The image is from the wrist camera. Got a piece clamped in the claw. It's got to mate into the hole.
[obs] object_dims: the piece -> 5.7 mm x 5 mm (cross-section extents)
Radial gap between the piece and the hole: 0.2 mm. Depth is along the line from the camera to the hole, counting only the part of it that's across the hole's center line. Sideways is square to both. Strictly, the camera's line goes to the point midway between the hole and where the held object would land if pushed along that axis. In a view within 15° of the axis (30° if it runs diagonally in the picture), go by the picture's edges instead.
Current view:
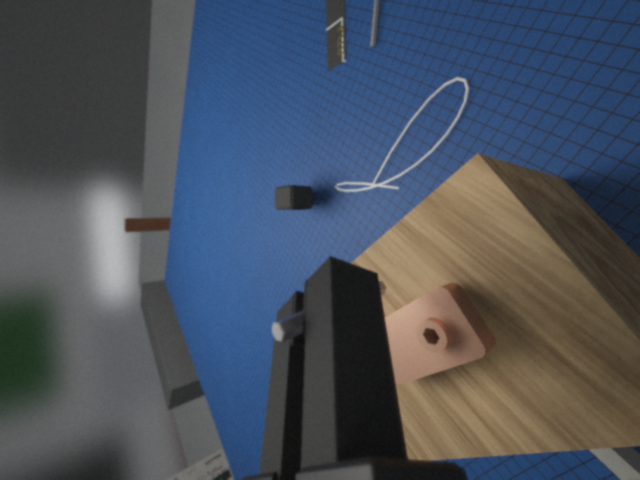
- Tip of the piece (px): [380, 287]
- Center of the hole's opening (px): [430, 336]
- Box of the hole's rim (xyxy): [423, 328, 438, 344]
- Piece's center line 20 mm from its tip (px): [345, 302]
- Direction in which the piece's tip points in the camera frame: [0.71, -0.14, 0.69]
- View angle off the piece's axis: 38°
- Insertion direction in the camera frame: [0.76, -0.07, 0.65]
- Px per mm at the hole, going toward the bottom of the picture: 3.1
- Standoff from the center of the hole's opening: 7 mm
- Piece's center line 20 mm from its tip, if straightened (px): [342, 297]
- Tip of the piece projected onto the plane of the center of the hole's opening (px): [391, 284]
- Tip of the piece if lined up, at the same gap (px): [420, 342]
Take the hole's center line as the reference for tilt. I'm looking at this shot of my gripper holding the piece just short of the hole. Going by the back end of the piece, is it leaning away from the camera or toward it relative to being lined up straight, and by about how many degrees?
Toward the camera, 2°
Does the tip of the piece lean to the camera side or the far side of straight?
It leans to the far side, by 2°.
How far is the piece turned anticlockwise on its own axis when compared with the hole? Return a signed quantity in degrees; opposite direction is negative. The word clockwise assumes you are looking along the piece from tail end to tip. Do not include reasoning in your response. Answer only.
2
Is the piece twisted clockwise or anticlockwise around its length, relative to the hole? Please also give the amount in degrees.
2° anticlockwise
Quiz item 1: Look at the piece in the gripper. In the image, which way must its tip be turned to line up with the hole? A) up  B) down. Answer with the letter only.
B
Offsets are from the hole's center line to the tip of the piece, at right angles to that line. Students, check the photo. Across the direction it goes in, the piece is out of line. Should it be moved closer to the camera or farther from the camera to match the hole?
Closer
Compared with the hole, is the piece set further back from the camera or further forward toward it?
Further back
